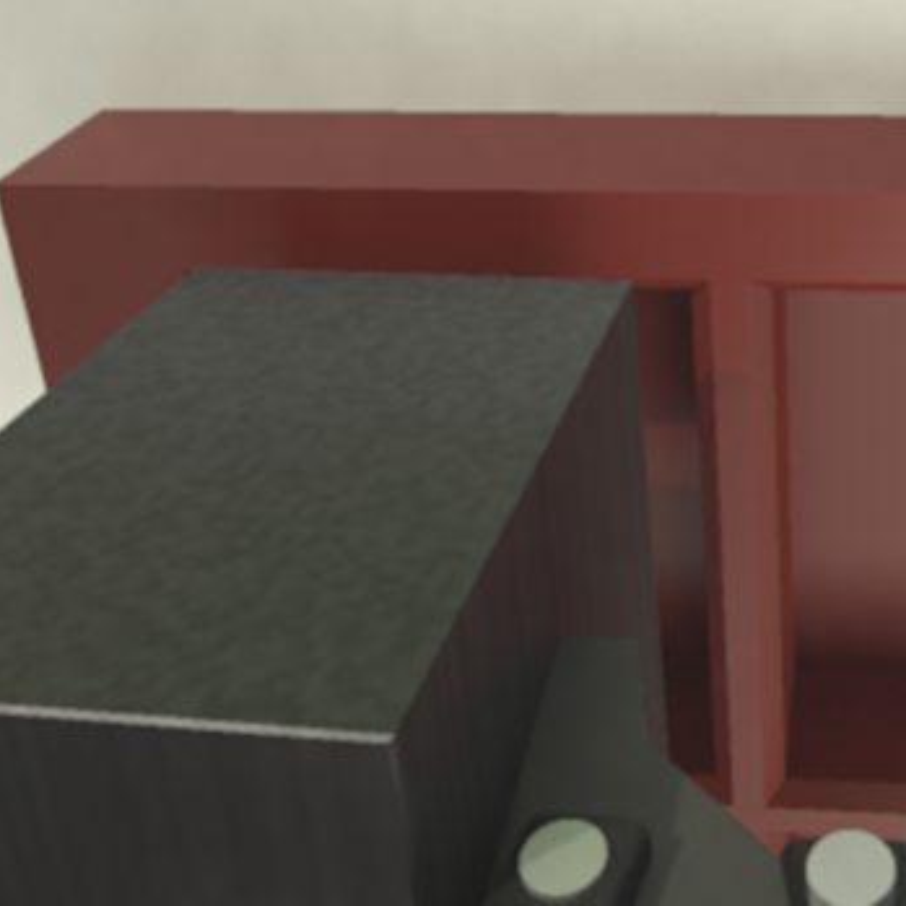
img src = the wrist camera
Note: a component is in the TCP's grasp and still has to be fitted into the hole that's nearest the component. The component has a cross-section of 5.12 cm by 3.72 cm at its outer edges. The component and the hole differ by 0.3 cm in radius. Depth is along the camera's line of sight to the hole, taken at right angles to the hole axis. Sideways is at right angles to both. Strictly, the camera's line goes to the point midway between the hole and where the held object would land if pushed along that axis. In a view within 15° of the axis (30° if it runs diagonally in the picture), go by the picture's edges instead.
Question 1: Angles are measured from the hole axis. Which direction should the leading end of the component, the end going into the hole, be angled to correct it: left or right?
left
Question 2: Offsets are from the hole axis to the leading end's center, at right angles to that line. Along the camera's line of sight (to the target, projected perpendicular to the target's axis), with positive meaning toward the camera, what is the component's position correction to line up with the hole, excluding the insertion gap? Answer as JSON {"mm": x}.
{"mm": -8.5}
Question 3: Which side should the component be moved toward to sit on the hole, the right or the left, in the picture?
right
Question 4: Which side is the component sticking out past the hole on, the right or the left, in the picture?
left
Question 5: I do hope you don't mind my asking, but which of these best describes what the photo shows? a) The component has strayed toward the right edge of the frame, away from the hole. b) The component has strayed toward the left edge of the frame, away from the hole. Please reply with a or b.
b
